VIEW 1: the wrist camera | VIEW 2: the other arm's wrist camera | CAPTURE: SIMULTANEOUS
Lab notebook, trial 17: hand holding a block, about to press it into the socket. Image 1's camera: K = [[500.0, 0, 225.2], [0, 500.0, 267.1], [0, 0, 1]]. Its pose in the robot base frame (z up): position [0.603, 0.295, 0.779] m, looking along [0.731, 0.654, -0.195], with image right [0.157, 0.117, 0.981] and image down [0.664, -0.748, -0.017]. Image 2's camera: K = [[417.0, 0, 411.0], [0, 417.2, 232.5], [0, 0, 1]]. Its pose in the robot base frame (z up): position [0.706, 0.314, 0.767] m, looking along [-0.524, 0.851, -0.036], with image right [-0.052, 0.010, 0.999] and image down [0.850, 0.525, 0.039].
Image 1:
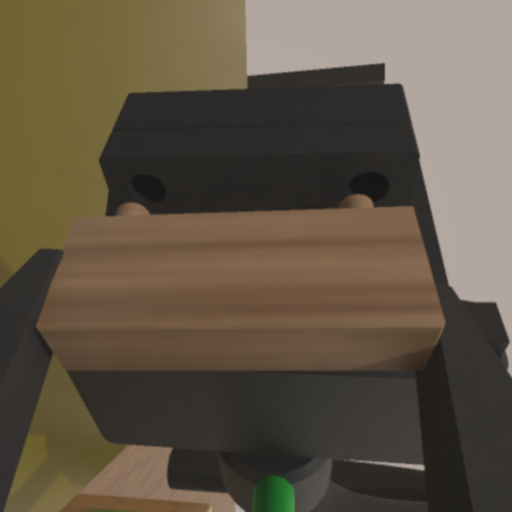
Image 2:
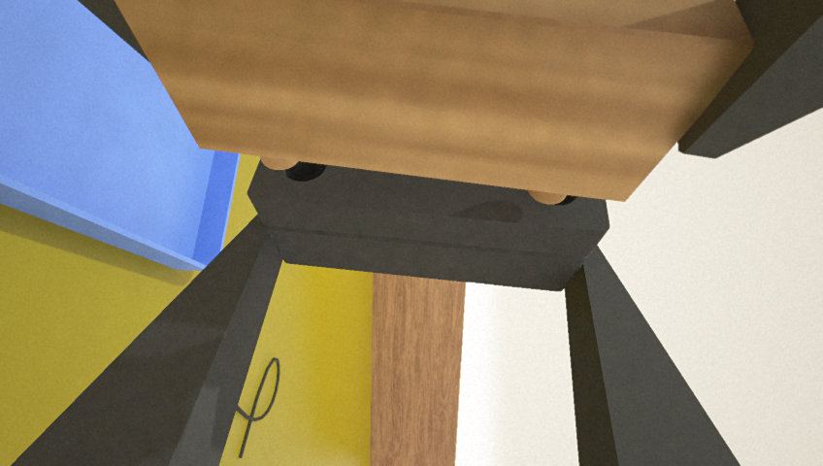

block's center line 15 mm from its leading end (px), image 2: (419, 97)
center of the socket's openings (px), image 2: (427, 175)
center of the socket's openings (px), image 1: (254, 188)
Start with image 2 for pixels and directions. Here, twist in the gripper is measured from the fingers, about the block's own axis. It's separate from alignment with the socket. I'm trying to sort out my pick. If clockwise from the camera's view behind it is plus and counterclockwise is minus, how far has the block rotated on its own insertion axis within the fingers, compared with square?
-6°
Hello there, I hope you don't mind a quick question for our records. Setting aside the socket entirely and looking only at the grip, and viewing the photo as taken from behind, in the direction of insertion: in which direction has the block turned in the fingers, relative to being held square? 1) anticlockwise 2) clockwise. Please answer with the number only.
1
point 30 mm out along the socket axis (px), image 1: (239, 320)
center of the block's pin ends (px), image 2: (412, 173)
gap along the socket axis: 2.9 mm
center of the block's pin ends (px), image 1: (241, 208)
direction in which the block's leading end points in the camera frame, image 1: [0.05, -0.76, 0.65]
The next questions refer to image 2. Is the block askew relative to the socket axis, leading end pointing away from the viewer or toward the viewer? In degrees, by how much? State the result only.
1° away
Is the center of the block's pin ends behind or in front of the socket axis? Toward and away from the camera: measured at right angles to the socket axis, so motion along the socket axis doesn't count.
in front
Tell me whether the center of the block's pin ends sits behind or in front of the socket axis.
in front
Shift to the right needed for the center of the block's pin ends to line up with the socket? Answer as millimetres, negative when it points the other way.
2.4
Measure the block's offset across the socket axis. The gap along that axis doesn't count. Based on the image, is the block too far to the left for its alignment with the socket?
Yes
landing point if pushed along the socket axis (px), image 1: (243, 198)
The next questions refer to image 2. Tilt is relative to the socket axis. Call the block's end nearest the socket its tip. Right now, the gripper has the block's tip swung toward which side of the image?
Left
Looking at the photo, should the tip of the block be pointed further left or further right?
It should be pointed further right.
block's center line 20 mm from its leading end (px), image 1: (237, 294)
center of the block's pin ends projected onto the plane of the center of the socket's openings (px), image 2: (412, 185)
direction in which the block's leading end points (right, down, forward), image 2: [-0.05, 0.50, 0.86]
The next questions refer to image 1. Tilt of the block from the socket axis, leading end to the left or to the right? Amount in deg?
3° left
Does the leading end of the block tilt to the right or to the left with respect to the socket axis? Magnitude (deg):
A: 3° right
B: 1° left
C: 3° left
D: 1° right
C
